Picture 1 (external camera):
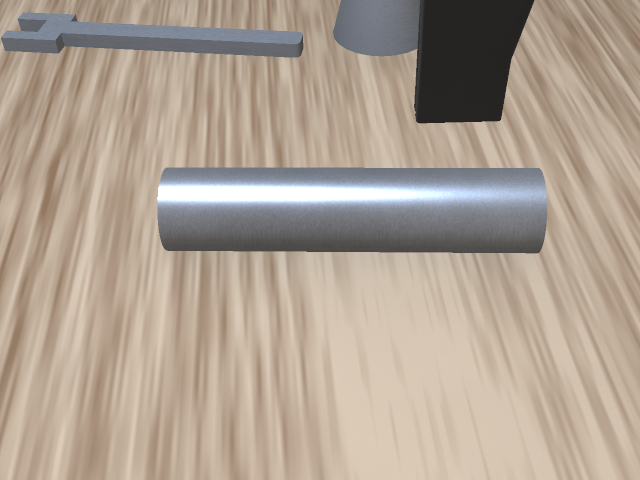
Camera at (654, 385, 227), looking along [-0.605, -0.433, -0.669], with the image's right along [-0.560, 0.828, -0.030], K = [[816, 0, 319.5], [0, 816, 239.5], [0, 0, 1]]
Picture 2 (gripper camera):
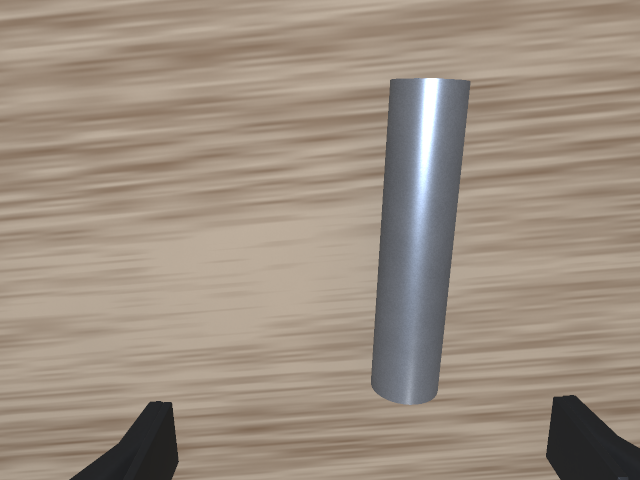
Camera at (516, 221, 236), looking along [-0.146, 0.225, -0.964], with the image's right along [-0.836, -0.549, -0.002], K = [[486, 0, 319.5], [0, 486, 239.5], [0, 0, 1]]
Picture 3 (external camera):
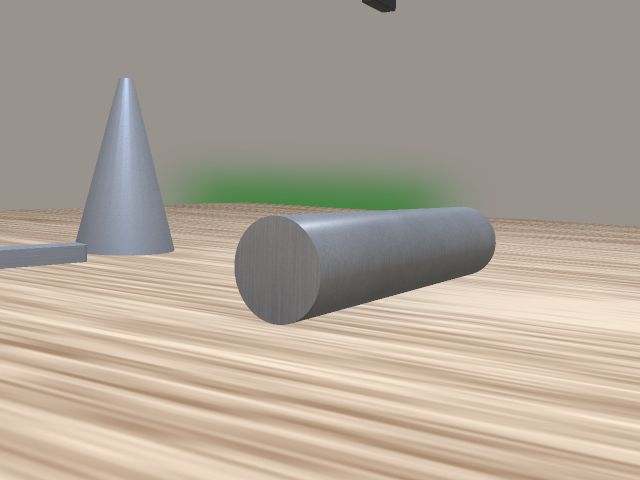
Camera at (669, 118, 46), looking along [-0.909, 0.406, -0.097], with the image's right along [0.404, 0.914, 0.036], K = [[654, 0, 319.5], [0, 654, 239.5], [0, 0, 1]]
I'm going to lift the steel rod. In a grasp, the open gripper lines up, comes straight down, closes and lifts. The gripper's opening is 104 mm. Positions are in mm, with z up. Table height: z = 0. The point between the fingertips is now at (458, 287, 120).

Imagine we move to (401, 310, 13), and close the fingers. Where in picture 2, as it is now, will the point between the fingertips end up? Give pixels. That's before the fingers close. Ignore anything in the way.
(411, 380)

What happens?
It swings in the fingers, since they grip too far from its center of mass.
